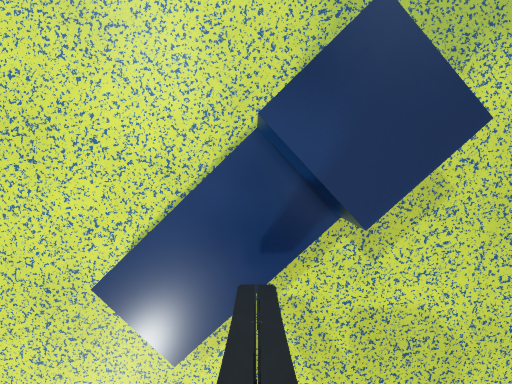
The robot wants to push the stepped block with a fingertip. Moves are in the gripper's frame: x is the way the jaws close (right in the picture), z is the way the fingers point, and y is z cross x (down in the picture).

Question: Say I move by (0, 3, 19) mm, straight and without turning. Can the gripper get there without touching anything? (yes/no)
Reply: no

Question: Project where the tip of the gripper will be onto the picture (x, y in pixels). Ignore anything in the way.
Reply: (256, 265)

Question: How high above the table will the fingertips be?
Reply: 9 mm
